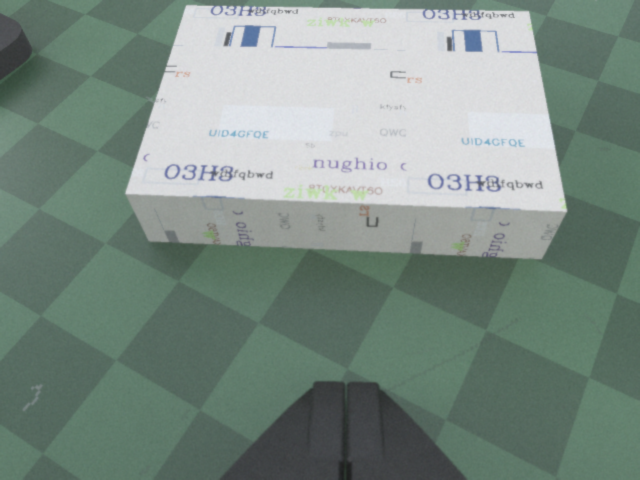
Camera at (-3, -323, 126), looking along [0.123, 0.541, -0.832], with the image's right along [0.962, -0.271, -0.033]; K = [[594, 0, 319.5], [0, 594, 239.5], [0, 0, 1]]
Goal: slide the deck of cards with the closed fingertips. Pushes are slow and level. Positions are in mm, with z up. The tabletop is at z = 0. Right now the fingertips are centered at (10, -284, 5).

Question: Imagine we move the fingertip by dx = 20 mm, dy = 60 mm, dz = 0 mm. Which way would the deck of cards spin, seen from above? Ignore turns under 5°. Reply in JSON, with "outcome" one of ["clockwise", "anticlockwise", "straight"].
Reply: {"outcome": "straight"}
